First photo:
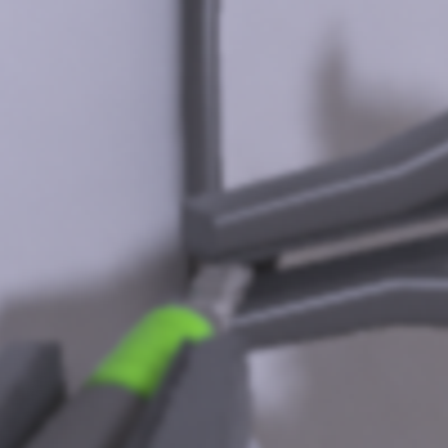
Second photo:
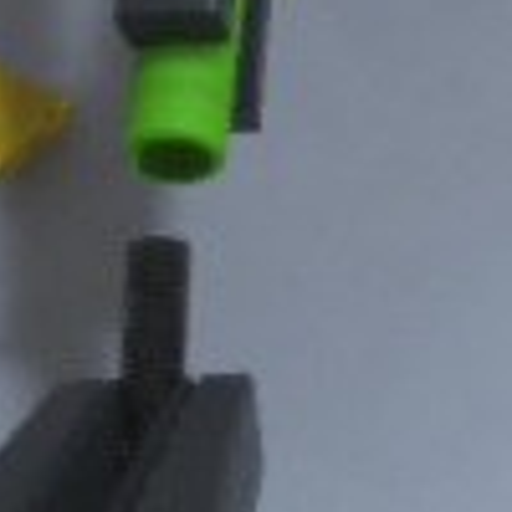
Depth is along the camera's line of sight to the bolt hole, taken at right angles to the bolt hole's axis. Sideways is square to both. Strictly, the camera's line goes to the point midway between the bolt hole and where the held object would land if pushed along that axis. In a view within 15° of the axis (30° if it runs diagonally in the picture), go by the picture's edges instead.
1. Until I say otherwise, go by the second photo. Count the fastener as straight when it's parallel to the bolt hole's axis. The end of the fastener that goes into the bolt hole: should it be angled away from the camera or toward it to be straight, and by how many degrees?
Away from the camera, 6°
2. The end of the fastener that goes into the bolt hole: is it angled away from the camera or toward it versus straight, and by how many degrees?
Toward the camera, 6°
